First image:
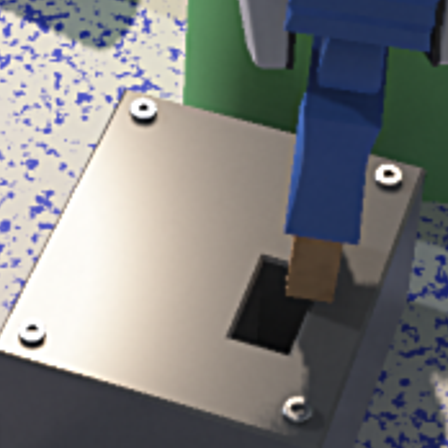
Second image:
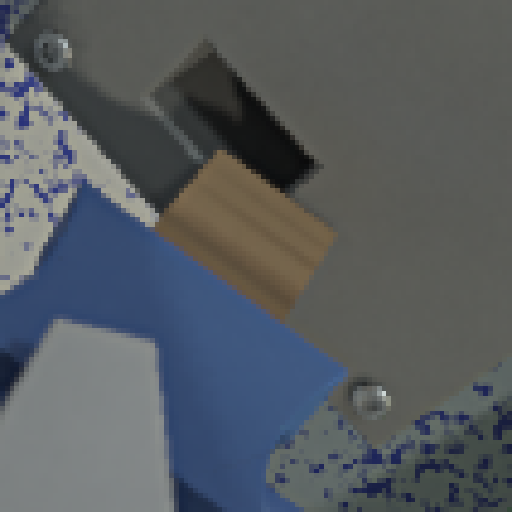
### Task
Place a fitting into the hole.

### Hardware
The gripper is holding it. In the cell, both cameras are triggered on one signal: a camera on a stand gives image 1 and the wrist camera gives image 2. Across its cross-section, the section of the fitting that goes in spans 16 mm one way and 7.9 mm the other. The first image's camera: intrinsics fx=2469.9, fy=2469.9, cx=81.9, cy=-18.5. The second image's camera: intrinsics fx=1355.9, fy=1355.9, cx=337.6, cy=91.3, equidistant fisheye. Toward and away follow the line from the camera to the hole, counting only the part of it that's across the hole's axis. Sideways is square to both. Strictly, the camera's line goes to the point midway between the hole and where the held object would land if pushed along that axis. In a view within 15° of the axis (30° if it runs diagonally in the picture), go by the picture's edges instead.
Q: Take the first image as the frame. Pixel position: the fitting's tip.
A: (312, 266)
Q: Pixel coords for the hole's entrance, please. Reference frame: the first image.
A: (276, 304)
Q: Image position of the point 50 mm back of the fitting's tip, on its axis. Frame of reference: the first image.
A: (352, 41)
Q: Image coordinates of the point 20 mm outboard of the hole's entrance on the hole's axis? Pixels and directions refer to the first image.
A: (283, 223)
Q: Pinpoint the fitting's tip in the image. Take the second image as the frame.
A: (263, 213)
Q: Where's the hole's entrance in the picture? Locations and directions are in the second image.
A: (228, 131)
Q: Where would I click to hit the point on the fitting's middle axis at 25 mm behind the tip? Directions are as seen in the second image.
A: (176, 330)
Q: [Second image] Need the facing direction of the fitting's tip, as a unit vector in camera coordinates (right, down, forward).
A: [0.29, -0.38, 0.88]
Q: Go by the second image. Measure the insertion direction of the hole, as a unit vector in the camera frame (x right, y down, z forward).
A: [0.32, -0.30, 0.90]
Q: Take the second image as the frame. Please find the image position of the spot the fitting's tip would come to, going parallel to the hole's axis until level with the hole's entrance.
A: (265, 210)
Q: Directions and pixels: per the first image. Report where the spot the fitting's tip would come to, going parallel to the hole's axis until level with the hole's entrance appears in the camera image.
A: (312, 270)
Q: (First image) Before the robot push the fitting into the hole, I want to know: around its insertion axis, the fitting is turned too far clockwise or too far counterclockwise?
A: Too far counterclockwise
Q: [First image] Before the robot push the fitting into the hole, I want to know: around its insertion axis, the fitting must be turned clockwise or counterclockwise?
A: Clockwise
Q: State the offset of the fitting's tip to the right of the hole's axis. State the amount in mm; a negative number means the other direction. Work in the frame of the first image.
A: 5
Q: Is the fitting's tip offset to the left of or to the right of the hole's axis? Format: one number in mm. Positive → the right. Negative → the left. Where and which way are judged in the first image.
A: 5
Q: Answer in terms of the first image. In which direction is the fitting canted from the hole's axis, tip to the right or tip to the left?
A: Left
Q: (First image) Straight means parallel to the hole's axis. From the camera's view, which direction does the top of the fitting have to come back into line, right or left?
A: Left
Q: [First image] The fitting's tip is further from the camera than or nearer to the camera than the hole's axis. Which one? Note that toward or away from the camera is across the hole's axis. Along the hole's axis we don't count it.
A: Further
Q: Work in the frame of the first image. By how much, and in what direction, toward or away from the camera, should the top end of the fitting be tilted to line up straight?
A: 4° toward the camera
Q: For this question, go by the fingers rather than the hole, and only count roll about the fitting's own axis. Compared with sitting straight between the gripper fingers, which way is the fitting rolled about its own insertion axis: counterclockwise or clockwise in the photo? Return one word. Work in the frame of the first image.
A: clockwise
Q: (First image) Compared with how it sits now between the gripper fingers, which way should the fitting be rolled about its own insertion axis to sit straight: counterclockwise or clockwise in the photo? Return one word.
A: counterclockwise
